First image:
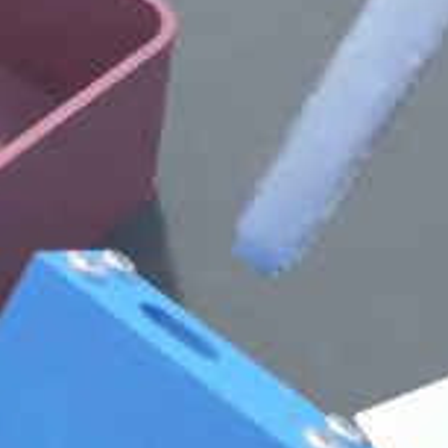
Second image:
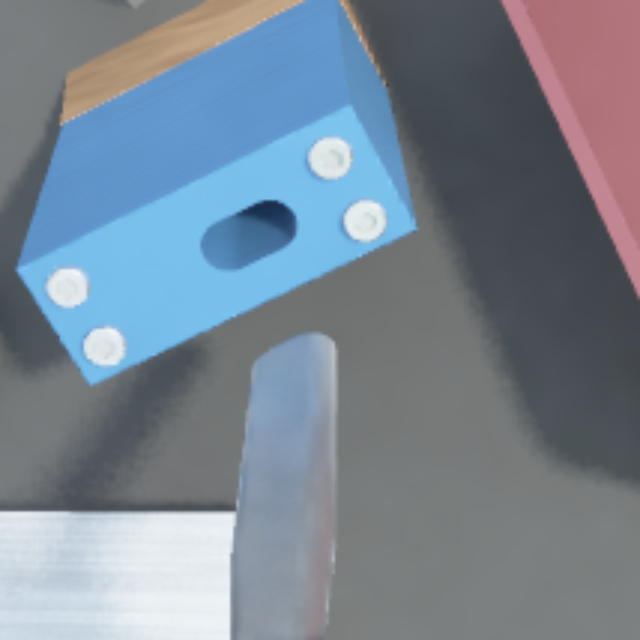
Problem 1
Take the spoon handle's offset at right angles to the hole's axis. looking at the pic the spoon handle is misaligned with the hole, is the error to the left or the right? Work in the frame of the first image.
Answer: to the right
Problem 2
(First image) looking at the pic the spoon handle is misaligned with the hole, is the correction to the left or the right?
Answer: to the left
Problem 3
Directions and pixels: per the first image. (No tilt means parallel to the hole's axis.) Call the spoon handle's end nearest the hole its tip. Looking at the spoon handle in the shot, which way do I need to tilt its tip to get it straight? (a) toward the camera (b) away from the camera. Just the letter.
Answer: a
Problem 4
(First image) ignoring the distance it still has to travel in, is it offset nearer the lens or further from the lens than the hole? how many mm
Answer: further from the lens, 12.6 mm
